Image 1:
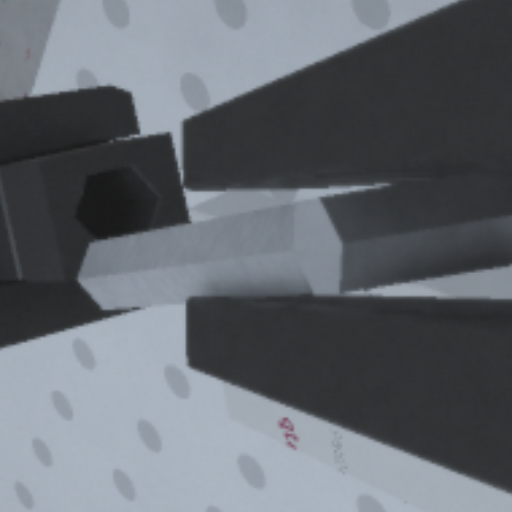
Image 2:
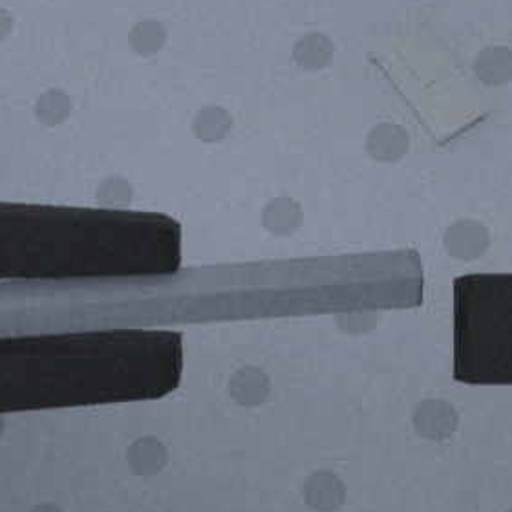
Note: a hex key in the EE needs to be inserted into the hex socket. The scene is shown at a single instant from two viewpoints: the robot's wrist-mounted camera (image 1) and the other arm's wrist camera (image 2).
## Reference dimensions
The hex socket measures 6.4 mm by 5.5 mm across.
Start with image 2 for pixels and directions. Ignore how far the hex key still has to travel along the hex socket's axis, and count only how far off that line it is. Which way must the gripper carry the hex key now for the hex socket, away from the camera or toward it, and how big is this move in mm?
Away from the camera, 3.0 mm.
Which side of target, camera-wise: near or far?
Near.
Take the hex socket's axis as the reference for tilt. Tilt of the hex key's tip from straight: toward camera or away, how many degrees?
Away, 6°
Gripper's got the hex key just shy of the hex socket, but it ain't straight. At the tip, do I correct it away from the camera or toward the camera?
Toward
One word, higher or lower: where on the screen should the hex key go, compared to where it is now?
lower
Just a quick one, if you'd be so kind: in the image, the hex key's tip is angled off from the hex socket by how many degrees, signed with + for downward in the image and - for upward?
-4°
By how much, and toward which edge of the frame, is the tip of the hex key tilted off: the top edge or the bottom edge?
4° toward the top edge
